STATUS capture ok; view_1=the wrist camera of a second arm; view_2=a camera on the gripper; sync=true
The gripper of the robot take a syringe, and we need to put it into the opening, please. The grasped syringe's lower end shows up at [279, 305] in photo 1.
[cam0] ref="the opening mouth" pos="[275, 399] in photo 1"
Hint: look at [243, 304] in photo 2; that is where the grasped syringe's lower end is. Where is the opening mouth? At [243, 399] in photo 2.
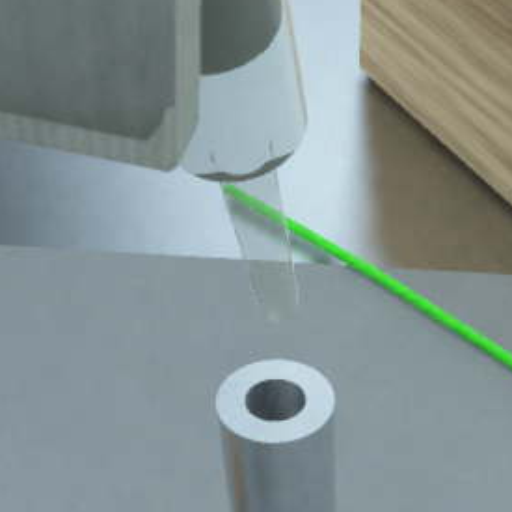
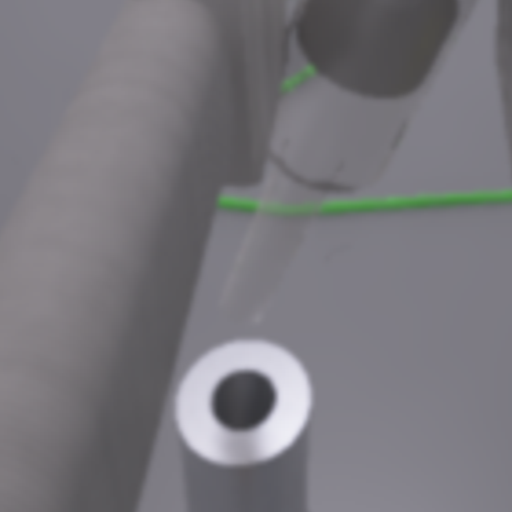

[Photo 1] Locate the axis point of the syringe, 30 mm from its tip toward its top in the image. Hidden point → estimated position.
[221, 68]

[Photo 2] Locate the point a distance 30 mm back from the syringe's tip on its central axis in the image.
[344, 87]

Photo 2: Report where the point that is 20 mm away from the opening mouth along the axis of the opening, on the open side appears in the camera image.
[238, 266]

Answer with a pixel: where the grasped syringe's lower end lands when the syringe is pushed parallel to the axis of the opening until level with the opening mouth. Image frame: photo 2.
[246, 388]

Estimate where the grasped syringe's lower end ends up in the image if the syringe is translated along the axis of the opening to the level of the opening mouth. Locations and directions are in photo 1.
[285, 401]

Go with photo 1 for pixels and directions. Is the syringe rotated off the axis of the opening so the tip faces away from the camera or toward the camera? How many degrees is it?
away, 16°

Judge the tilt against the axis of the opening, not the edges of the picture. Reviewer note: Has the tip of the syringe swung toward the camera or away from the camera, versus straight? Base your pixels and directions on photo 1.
The tip has swung 16° away from the camera.

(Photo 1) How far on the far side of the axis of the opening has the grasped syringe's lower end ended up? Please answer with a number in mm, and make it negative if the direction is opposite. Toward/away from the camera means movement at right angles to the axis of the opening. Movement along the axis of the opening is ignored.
0

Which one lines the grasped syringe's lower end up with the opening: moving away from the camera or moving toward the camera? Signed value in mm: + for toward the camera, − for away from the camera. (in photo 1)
0

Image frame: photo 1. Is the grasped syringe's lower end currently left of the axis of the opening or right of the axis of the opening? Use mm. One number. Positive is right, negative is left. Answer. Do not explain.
1

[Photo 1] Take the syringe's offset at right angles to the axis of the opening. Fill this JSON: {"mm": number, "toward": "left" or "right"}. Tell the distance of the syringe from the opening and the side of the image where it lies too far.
{"mm": 1, "toward": "right"}

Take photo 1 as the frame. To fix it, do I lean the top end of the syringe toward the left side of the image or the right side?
Right side

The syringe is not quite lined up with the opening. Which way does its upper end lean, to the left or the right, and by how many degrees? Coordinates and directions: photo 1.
To the left, 6°

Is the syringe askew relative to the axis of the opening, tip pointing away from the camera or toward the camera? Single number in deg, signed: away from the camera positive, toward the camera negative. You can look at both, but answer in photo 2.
6
